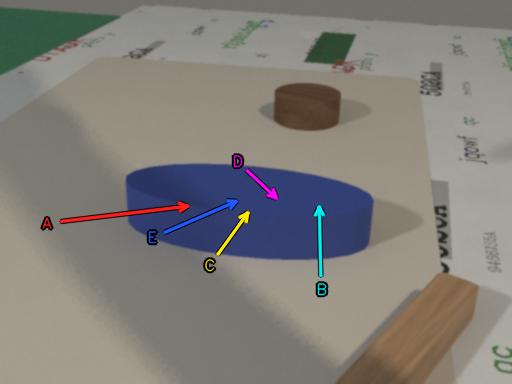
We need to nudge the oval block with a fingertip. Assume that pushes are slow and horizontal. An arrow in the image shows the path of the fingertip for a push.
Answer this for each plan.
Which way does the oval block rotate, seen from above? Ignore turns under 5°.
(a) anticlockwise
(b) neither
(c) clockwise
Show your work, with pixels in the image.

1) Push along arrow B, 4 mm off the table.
Center of mass: (246, 208)
Path: (320, 275) to (319, 207)
Looking along the push, its line passes 51 mm right of the center of mass.
Pushing on the right turns it counterclockwise.
Answer: a
